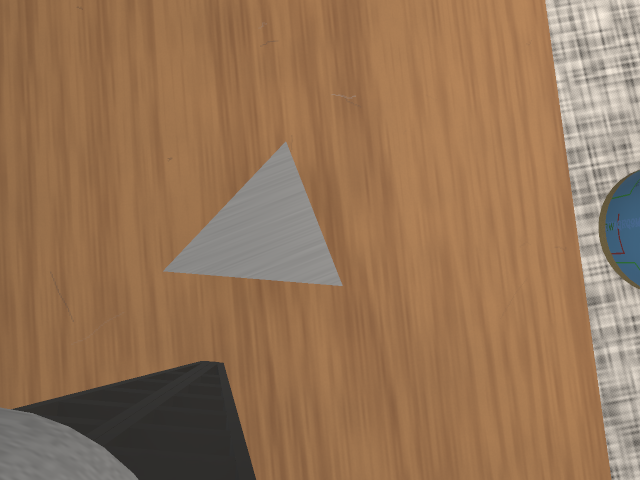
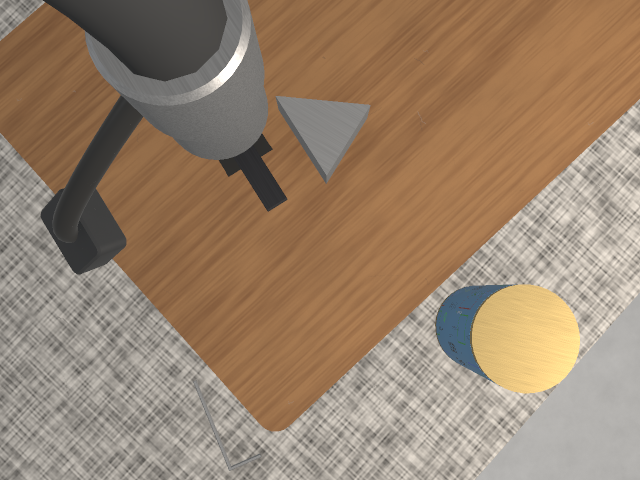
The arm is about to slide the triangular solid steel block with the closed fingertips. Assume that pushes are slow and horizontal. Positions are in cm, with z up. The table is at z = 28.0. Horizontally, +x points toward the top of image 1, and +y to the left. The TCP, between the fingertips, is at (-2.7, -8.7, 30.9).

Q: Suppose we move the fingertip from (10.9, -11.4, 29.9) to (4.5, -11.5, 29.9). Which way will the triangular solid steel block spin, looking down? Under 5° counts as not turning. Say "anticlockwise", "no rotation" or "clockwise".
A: clockwise
